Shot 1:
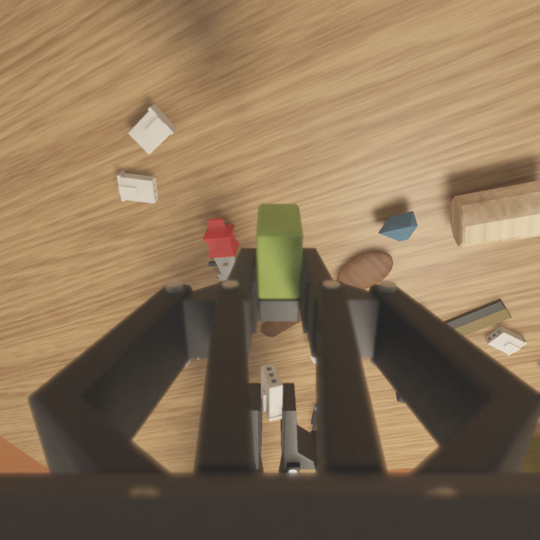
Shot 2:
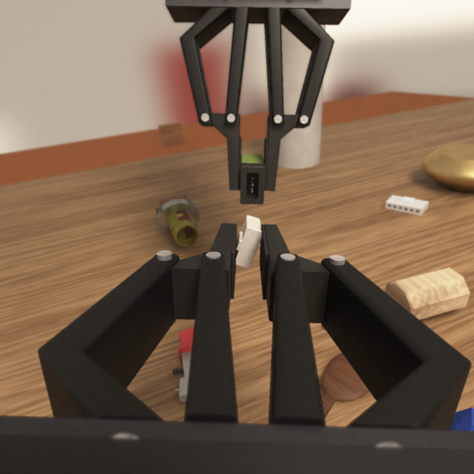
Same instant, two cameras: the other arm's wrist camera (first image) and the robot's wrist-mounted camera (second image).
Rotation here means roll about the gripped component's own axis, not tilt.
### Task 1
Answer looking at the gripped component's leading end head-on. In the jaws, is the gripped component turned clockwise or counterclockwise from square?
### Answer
Counterclockwise
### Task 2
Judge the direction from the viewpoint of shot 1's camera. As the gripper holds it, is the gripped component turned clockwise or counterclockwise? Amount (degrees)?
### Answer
Counterclockwise, 17 deg
